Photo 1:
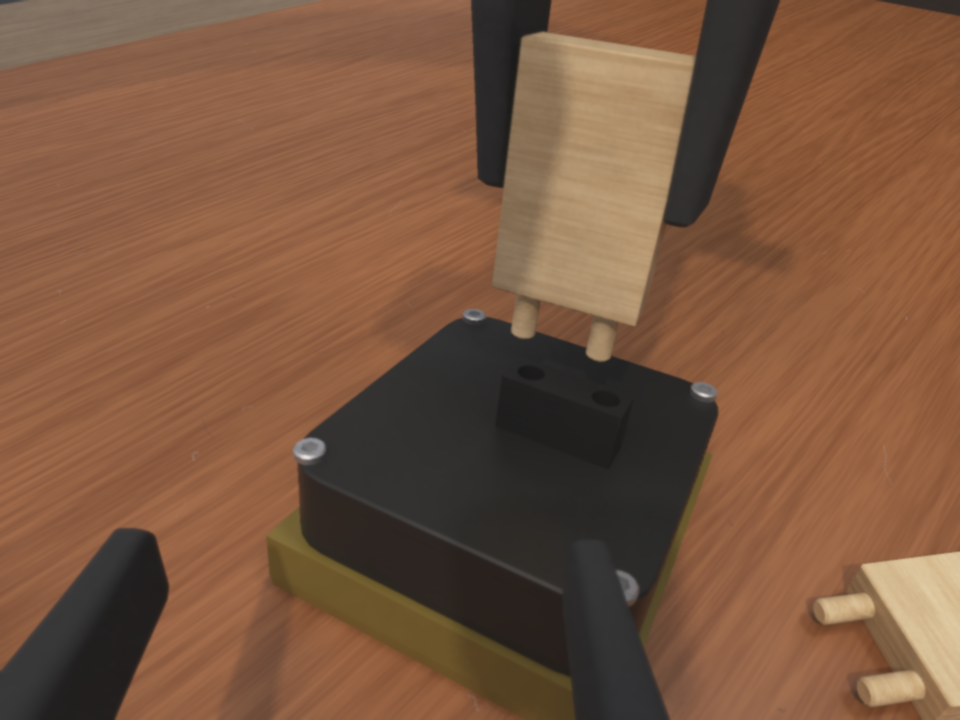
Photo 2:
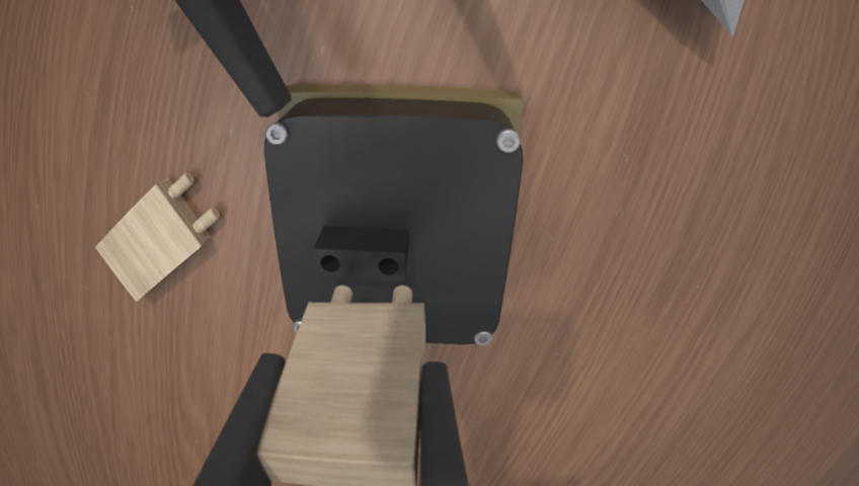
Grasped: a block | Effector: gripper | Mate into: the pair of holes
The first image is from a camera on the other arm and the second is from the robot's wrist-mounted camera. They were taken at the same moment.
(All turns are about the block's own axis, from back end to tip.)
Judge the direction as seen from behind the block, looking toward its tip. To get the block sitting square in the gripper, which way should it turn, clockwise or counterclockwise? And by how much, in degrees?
clockwise, 3.9°

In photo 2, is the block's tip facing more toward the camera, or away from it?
away

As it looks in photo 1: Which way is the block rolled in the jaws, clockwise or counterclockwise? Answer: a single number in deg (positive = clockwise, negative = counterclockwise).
-3.9

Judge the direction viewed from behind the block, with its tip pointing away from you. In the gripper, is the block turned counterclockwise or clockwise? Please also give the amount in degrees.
counterclockwise, 3.9°

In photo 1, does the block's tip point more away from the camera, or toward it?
away

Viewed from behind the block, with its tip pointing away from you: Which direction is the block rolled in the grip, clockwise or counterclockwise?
counterclockwise
